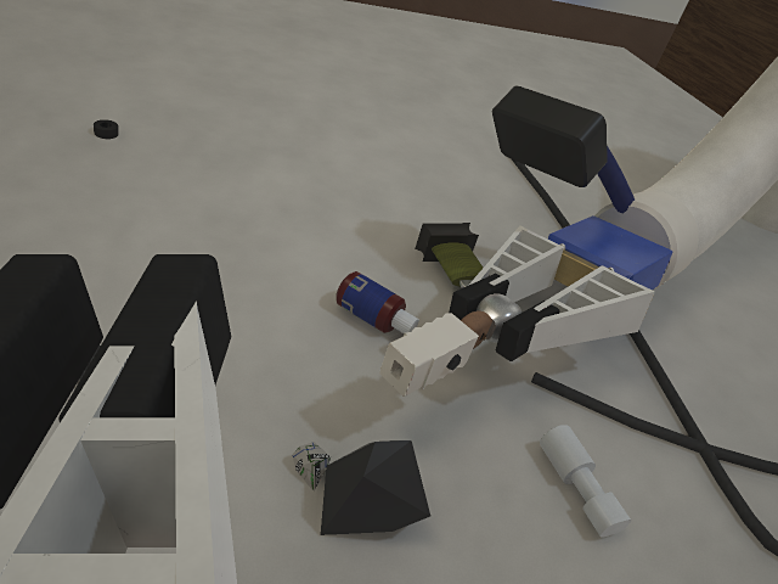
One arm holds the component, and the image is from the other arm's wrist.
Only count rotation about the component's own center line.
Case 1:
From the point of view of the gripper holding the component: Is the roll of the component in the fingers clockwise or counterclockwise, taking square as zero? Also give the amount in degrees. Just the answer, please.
8° counterclockwise
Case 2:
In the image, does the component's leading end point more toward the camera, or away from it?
toward
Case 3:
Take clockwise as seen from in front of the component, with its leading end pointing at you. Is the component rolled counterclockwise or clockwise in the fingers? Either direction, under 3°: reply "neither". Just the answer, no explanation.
clockwise
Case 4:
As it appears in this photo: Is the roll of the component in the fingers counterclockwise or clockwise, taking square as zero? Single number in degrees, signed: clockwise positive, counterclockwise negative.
8
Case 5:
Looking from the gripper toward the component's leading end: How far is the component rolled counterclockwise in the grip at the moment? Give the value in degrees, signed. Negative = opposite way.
8
